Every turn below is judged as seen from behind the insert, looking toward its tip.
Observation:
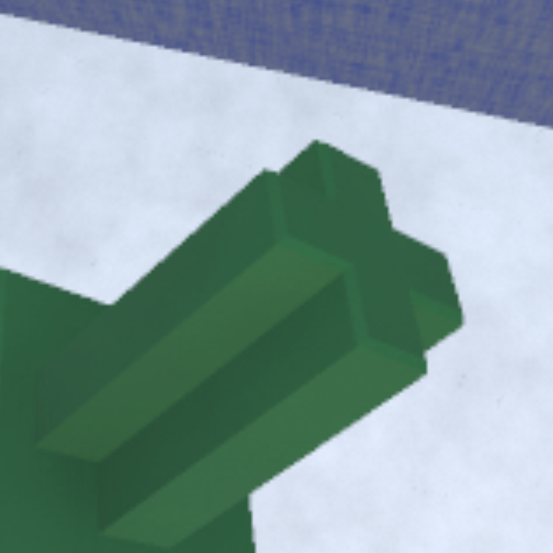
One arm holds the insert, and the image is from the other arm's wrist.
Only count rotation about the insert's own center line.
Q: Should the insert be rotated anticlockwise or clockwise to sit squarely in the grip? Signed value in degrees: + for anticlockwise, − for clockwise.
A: -16.5
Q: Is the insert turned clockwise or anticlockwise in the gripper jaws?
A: anticlockwise
